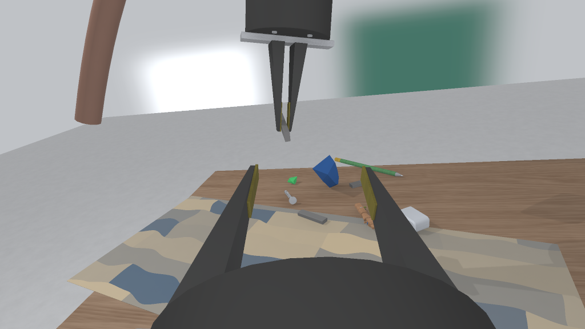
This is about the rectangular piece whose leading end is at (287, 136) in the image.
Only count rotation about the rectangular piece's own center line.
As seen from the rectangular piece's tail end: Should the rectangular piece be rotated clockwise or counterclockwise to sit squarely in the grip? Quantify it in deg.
12 degrees counterclockwise
